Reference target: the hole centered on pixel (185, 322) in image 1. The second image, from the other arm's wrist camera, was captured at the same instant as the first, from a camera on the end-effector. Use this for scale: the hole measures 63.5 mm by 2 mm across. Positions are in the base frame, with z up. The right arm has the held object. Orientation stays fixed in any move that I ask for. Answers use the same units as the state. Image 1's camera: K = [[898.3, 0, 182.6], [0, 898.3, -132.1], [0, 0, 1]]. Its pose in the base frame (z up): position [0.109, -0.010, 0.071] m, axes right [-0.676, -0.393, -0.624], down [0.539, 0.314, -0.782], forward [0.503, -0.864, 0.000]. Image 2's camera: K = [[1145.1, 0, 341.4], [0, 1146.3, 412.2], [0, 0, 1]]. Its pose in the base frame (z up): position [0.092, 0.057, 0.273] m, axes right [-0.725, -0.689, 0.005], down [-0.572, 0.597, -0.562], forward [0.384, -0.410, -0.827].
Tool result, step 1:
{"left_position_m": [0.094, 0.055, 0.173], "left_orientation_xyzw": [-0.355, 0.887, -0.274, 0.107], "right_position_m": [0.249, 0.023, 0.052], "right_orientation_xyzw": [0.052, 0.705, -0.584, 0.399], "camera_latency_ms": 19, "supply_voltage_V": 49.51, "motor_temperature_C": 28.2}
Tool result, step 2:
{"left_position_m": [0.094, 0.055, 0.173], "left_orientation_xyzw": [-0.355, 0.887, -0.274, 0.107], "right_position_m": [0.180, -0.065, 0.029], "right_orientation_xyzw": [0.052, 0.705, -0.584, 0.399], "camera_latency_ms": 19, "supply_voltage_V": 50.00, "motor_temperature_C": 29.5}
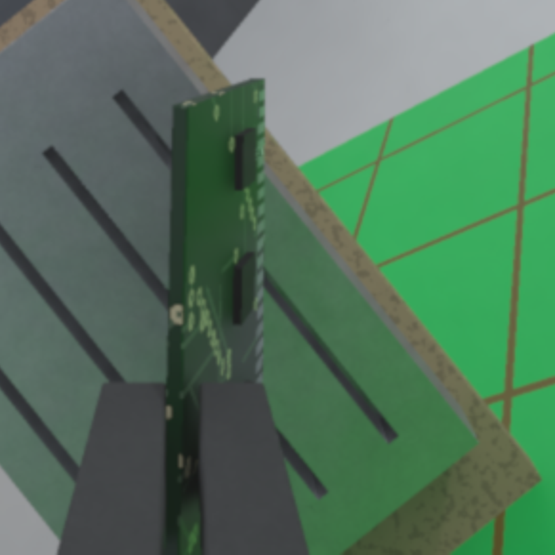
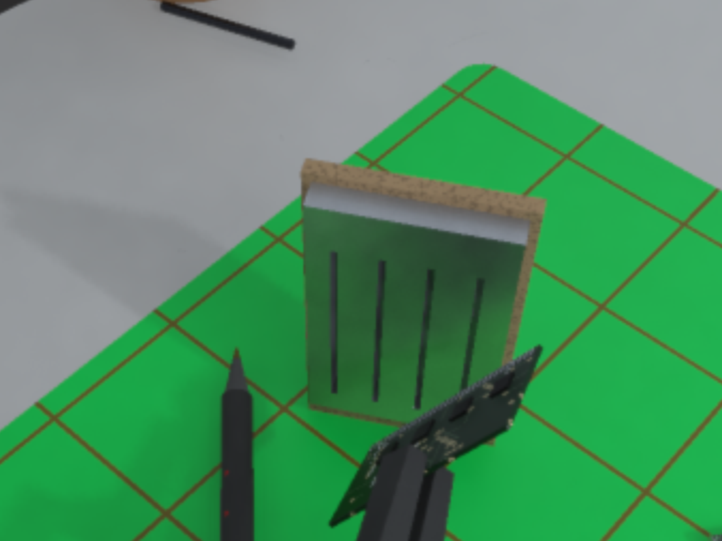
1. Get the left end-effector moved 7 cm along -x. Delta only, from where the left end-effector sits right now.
[-0.070, 0.000, 0.000]
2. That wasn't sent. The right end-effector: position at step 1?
[0.249, 0.023, 0.052]
